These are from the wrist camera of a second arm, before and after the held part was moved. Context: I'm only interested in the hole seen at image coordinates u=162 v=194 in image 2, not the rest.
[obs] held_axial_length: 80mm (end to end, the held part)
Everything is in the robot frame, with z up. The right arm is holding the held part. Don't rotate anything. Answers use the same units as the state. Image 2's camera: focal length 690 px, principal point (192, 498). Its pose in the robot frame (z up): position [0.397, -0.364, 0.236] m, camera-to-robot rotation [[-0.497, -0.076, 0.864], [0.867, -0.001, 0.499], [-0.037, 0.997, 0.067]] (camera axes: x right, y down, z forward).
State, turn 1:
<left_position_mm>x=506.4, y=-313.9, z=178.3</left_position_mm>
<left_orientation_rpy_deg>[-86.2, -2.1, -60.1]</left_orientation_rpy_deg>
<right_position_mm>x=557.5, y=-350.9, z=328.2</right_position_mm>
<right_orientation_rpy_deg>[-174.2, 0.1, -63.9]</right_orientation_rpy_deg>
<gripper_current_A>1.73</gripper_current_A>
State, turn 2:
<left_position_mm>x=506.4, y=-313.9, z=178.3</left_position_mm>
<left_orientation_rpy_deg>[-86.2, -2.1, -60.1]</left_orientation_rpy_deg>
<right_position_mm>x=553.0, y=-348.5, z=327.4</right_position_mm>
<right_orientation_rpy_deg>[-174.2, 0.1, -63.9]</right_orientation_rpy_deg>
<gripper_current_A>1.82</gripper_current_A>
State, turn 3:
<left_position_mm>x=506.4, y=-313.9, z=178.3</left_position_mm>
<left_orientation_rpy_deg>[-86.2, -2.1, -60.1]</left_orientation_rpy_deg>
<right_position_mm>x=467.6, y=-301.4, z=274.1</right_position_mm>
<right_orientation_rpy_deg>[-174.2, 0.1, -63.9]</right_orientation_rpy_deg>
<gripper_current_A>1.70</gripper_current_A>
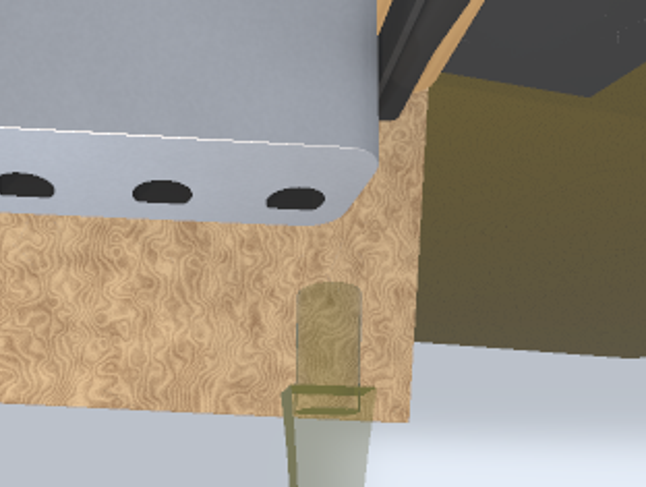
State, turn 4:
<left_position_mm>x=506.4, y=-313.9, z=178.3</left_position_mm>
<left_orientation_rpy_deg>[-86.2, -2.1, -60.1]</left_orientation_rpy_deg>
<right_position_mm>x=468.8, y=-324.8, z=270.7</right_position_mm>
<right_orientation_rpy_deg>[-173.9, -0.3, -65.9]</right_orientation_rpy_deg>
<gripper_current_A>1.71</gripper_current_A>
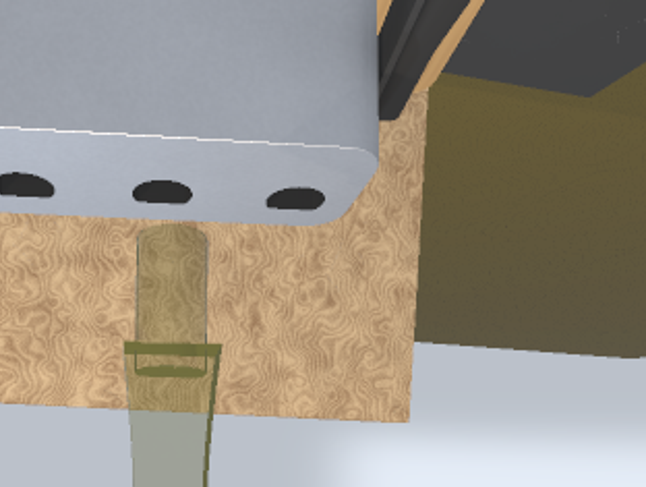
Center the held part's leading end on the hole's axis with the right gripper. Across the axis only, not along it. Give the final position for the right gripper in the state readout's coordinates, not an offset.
x=493.3, y=-313.4, z=273.5
